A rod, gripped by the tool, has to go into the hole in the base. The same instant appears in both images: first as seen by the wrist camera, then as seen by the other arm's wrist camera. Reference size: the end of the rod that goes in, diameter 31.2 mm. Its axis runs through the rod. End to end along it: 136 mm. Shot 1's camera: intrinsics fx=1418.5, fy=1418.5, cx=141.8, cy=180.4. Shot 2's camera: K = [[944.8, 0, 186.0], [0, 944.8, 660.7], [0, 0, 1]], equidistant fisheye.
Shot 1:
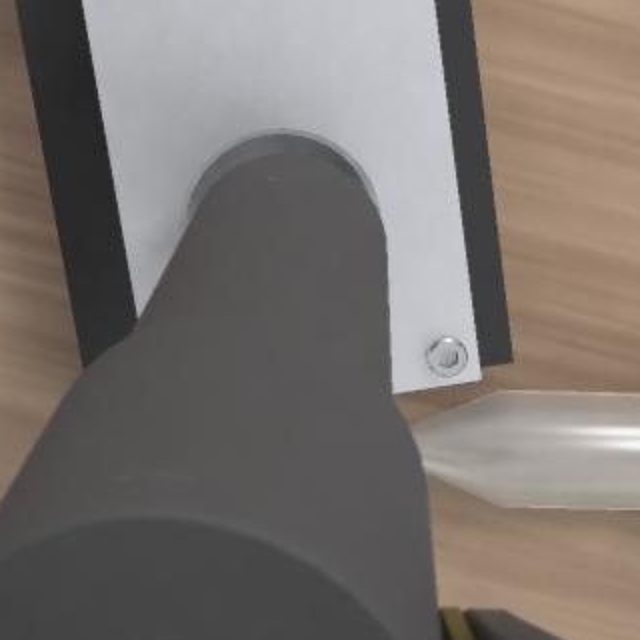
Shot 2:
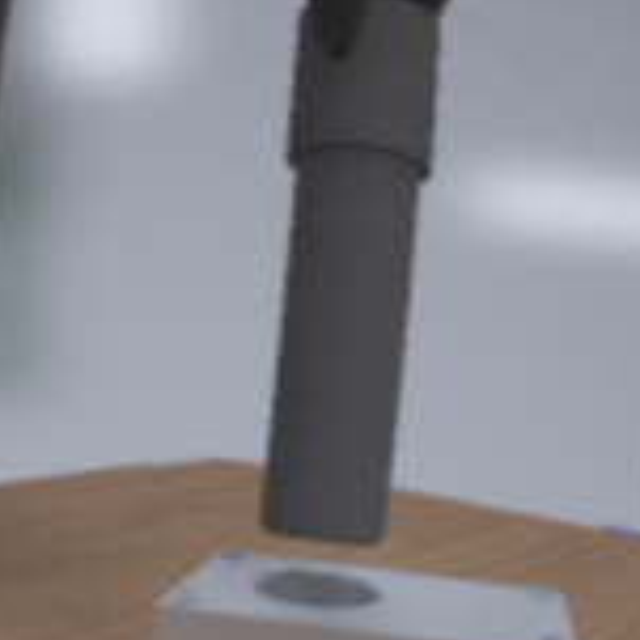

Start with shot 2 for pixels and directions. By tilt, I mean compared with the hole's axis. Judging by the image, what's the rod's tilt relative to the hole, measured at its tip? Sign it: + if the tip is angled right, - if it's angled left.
-3°
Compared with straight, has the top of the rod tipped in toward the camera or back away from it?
It has tipped 9 degrees back away from the camera.
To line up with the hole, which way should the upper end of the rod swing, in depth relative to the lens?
Toward the lens
